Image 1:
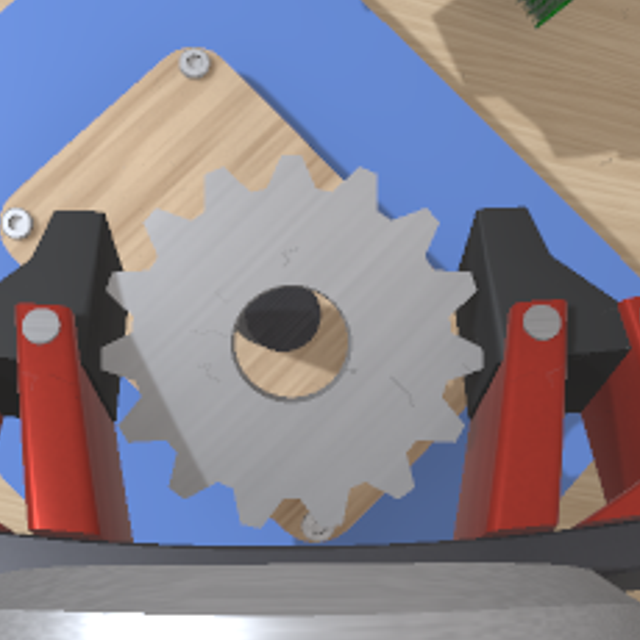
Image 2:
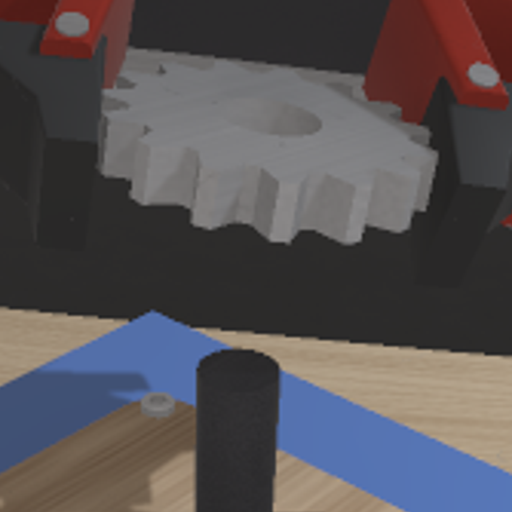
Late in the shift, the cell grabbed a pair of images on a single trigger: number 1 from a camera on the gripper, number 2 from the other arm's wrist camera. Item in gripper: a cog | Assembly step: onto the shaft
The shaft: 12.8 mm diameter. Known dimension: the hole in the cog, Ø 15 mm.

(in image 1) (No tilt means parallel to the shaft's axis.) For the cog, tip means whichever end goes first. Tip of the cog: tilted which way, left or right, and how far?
7.1° to the right
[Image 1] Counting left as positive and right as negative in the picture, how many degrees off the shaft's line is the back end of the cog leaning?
7.1°
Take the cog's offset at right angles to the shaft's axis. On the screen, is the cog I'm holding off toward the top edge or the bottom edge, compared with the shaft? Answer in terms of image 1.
bottom
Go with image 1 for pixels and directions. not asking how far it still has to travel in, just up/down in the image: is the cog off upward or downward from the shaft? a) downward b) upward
a
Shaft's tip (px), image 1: [283, 314]
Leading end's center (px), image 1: [291, 342]
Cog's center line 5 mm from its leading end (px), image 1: [291, 343]
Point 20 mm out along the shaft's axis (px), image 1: [299, 314]
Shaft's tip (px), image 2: [239, 369]
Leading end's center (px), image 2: [261, 169]
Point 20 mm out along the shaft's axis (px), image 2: [243, 250]
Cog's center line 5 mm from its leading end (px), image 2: [266, 136]
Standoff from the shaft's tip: 31 mm
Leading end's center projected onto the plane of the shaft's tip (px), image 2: [253, 357]
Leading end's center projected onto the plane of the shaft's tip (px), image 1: [268, 336]
